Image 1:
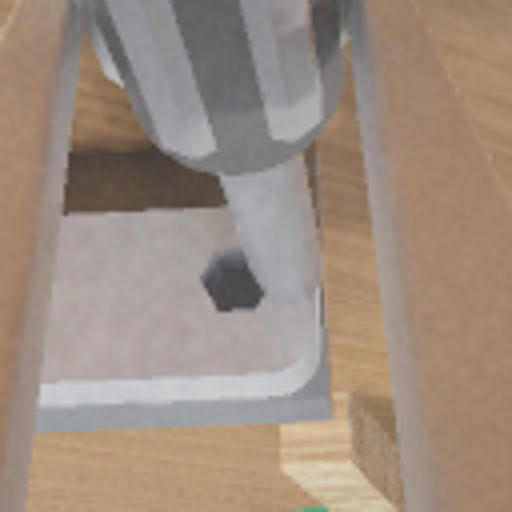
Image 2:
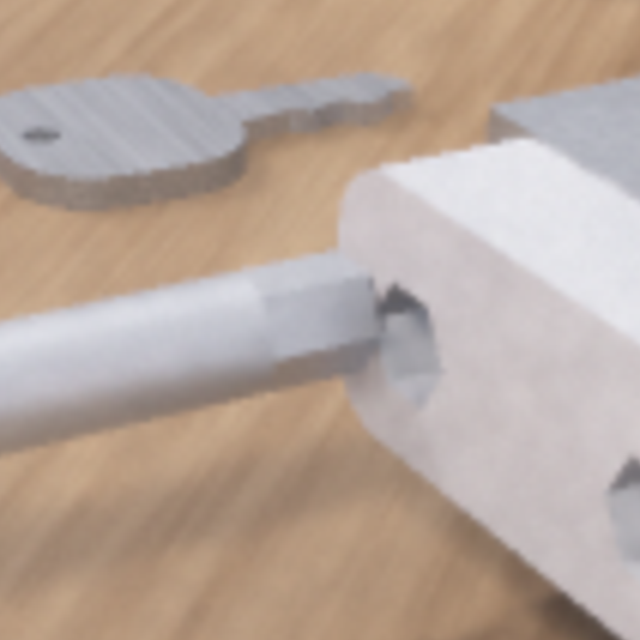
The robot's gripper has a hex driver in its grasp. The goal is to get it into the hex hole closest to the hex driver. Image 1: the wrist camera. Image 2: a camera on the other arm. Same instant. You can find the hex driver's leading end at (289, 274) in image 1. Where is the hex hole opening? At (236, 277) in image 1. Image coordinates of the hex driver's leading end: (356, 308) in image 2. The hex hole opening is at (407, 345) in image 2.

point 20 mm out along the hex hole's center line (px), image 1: (220, 232)
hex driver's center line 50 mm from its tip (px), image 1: (255, 145)
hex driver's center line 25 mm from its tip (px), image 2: (65, 374)
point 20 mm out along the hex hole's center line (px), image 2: (172, 400)
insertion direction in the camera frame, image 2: [0.89, -0.19, 0.42]
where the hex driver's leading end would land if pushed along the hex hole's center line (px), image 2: (358, 308)
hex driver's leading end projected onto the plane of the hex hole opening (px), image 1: (289, 275)
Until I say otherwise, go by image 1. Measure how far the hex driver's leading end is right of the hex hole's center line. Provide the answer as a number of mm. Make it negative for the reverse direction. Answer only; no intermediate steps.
7
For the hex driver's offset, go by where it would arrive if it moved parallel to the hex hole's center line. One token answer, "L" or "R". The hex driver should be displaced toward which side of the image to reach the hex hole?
L
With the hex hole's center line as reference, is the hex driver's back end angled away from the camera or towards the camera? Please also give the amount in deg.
0°
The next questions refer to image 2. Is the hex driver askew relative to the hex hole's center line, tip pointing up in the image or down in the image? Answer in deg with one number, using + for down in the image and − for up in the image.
0
